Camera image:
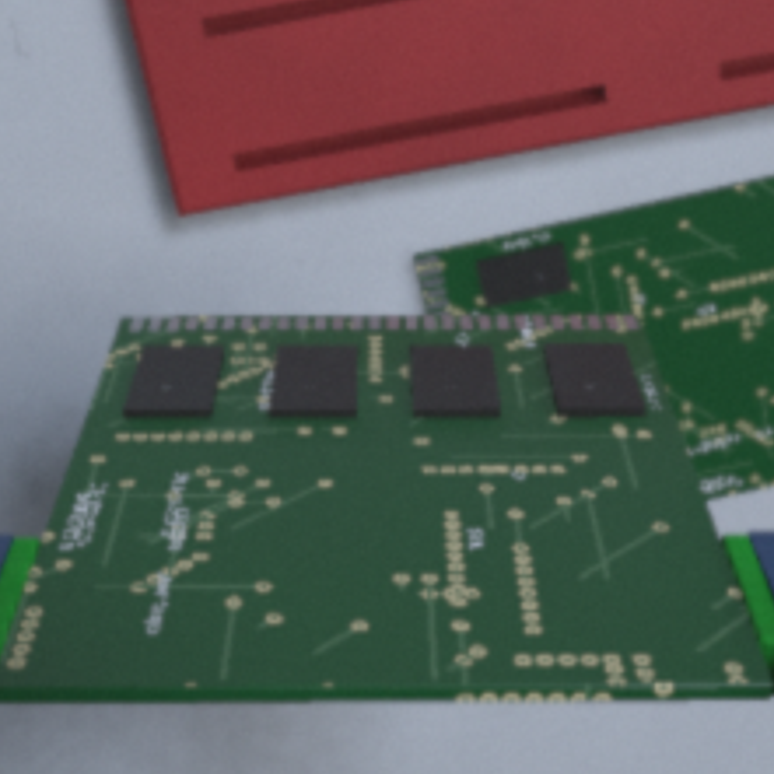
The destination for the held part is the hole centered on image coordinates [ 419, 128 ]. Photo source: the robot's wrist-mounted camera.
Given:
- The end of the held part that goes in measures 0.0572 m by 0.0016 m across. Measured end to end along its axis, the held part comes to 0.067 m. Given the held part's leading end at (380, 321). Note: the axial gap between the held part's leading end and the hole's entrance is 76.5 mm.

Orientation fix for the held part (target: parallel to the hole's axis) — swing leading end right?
No
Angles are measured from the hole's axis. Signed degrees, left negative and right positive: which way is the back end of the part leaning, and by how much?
-2°
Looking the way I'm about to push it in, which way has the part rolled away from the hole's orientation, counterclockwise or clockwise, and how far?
Clockwise, 10°.
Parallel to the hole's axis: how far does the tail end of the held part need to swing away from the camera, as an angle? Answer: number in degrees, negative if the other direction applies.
-2
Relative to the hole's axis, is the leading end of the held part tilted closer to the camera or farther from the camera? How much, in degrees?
Closer, 2 degrees
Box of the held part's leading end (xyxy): [129, 313, 630, 328]
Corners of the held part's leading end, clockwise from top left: (129, 315), (630, 313), (629, 326), (130, 328)
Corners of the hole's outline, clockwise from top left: (231, 154), (604, 84), (607, 102), (236, 172)
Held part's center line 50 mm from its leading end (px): (381, 568)
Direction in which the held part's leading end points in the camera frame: [-0.01, -0.42, 0.91]
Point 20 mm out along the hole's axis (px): (426, 164)
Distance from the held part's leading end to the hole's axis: 8.5 mm
